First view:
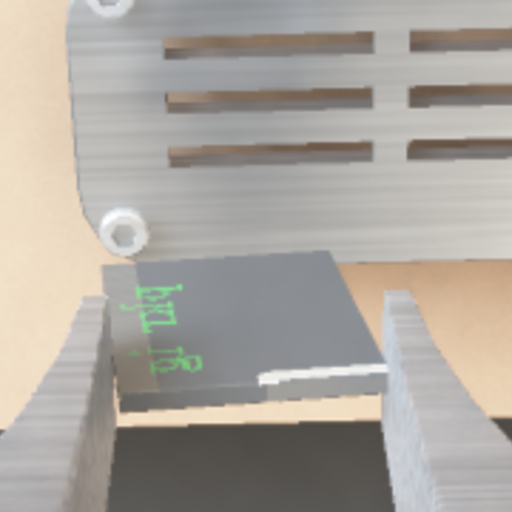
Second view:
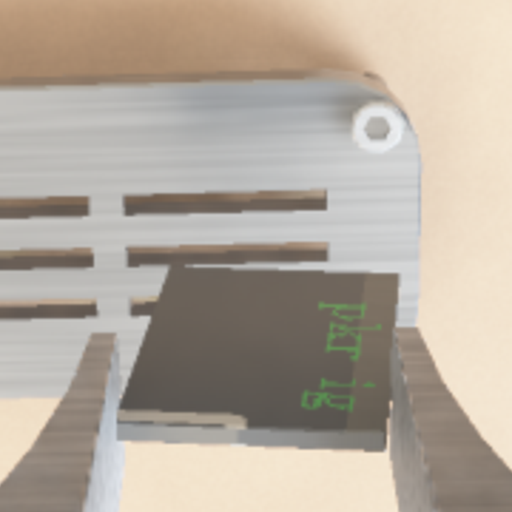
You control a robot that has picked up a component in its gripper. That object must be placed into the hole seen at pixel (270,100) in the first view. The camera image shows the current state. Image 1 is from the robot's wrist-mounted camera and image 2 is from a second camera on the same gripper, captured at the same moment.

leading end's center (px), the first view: (215, 266)
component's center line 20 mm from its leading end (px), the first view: (239, 340)
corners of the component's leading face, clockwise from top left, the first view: (100, 264), (328, 249), (328, 268), (101, 282)
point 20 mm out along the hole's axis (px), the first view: (273, 159)
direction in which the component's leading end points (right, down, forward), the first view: [-0.12, -0.41, 0.90]
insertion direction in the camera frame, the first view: [-0.01, -0.46, 0.89]
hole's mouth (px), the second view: (227, 254)
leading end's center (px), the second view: (284, 278)
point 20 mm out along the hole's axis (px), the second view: (225, 322)
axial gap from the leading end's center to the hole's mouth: 28.2 mm
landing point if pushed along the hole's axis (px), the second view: (278, 185)
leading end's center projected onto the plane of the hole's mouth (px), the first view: (217, 171)

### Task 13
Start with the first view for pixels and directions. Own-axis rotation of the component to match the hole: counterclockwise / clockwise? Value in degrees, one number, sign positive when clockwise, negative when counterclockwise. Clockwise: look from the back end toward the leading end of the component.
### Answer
0

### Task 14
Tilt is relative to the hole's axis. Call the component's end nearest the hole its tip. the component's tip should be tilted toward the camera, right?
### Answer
yes

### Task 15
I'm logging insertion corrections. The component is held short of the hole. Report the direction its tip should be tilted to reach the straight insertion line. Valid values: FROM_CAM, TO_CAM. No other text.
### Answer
TO_CAM

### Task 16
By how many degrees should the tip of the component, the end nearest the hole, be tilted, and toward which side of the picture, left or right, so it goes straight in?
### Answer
7° to the right

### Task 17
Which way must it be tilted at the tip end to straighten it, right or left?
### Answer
right

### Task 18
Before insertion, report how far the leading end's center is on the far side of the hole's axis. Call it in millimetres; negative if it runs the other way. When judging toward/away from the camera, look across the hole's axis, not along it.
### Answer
8.6

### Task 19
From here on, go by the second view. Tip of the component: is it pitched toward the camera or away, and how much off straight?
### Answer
Toward, 3°
